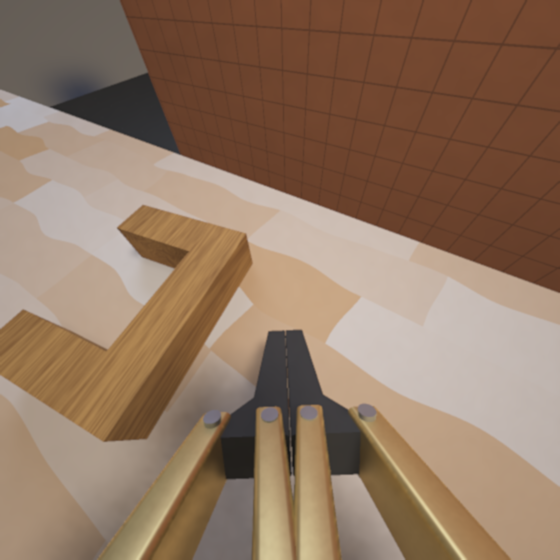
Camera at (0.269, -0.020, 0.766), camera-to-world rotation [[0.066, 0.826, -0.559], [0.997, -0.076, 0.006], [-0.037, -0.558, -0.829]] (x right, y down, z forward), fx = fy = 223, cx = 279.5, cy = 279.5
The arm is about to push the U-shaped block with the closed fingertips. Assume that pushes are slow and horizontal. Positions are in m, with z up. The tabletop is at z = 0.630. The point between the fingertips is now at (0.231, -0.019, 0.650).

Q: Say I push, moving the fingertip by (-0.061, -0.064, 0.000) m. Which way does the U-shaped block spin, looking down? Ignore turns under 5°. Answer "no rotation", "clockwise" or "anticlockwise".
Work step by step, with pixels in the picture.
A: The push goes from (285, 341) to (183, 260).
In the picture, it goes mostly left.
The center of mass is at (155, 302). Projected to the push's height, it's at (151, 299).
The push's line passes above the center of mass.
Pushing left, above the center of mass, turns it counterclockwise.
Answer: anticlockwise

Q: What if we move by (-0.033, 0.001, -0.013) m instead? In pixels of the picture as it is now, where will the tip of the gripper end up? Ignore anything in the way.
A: (283, 297)
